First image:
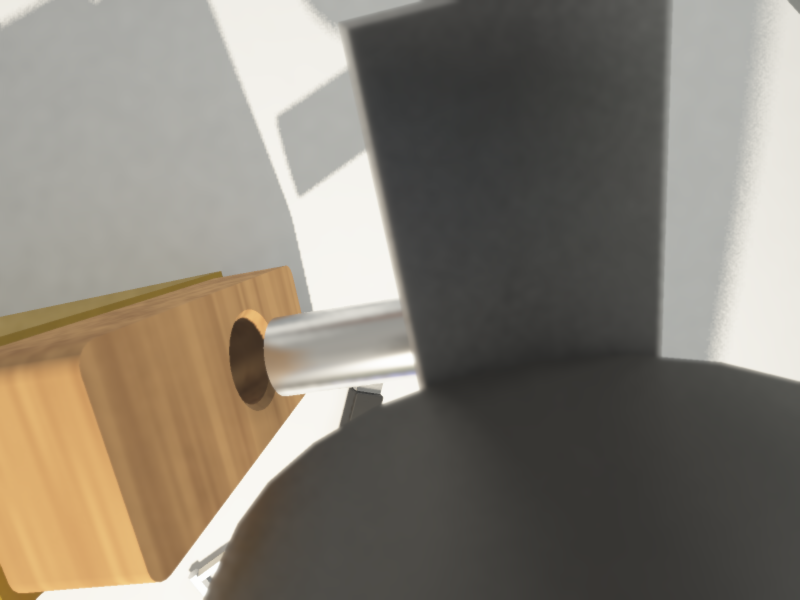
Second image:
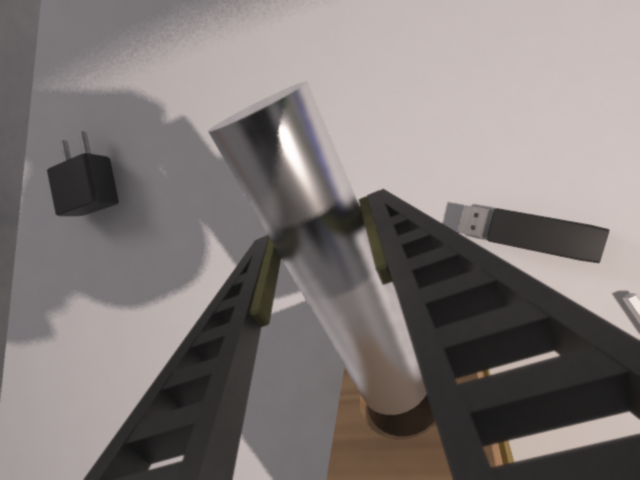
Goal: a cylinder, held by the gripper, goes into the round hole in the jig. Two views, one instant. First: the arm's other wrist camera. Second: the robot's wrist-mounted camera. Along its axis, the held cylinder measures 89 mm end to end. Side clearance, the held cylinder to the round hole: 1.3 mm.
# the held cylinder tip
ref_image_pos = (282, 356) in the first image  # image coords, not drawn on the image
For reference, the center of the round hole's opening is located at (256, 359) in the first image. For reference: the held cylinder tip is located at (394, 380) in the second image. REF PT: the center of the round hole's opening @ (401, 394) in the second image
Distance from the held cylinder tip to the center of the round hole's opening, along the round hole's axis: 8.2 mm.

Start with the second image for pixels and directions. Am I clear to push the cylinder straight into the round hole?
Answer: Yes. It's lined up and straight, so slide it straight in.
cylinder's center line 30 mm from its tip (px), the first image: (385, 340)
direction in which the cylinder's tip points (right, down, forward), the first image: [-0.98, 0.16, 0.14]
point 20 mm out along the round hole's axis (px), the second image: (381, 353)
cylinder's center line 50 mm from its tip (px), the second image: (331, 255)
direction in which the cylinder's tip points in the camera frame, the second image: [0.40, 0.80, 0.44]
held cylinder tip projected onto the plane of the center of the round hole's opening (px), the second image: (402, 396)
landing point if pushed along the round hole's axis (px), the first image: (255, 360)
